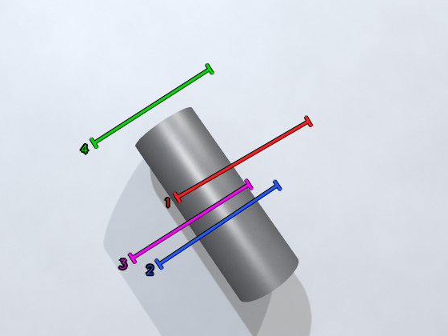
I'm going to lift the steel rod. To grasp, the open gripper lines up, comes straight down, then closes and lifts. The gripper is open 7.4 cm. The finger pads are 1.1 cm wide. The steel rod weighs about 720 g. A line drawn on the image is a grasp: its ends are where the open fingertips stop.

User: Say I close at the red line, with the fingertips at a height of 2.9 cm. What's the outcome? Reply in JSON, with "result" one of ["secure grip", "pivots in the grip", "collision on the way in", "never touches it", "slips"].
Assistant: {"result": "slips"}
